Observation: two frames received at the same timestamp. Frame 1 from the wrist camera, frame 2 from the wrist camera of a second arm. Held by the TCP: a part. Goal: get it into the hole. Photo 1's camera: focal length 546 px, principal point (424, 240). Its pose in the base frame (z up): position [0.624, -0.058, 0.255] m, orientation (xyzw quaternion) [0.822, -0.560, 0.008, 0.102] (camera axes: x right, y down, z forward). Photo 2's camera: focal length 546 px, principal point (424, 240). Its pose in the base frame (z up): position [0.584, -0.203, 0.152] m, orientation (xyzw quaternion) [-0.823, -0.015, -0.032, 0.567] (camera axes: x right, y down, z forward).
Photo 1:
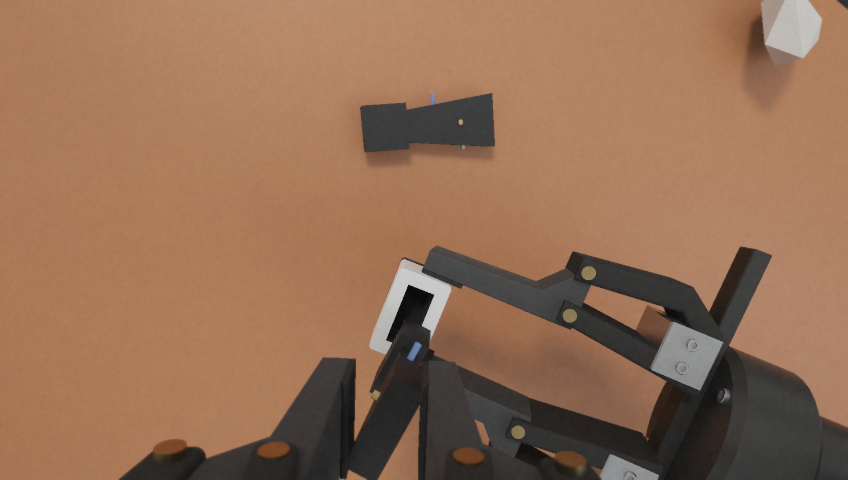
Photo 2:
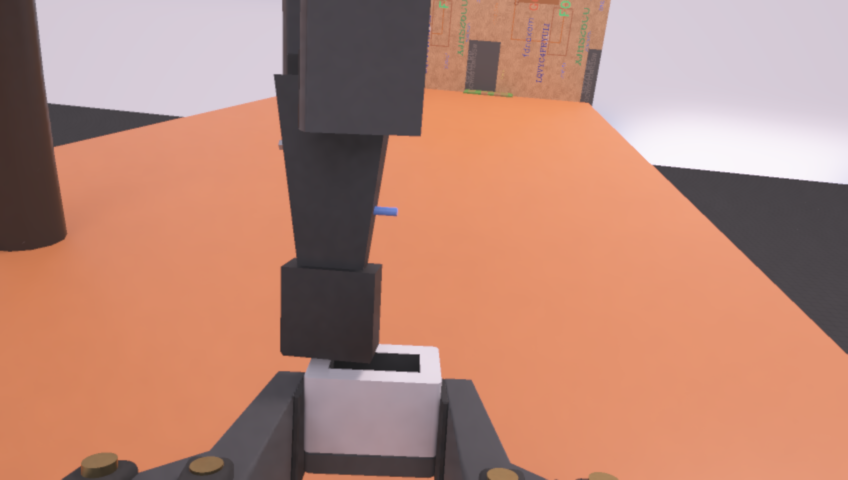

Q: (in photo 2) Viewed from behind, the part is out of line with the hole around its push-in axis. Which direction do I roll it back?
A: Counterclockwise
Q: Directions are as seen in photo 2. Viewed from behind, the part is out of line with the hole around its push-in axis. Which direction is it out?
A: Clockwise
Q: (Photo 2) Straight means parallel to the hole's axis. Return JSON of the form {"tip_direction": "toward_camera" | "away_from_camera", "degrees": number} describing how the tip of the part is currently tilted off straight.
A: {"tip_direction": "toward_camera", "degrees": 3}
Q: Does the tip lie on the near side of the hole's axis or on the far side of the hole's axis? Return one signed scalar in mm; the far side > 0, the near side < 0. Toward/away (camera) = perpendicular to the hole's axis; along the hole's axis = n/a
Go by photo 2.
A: -1.1
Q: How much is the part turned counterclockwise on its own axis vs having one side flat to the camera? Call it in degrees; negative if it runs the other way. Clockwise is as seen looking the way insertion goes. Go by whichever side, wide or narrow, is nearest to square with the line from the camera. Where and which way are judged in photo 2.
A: -14
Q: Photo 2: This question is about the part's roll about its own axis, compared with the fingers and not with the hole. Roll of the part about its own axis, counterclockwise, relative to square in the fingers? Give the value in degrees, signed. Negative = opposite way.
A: -26
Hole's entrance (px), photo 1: (410, 317)
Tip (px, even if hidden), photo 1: (404, 349)
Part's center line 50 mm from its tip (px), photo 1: (388, 413)
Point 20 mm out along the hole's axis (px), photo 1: (409, 335)
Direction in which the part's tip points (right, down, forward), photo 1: [0.04, -0.11, 0.99]
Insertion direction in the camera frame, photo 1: [-0.01, -0.12, 0.99]
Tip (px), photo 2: (331, 351)
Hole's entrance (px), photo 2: (375, 361)
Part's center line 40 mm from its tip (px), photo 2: (335, 173)
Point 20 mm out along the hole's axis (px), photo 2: (379, 278)
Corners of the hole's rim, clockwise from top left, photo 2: (334, 350), (419, 354), (420, 372), (328, 368)
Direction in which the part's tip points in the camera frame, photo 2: [-0.05, 0.98, 0.19]
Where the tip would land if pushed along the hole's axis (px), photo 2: (330, 363)
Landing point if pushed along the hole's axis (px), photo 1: (404, 346)
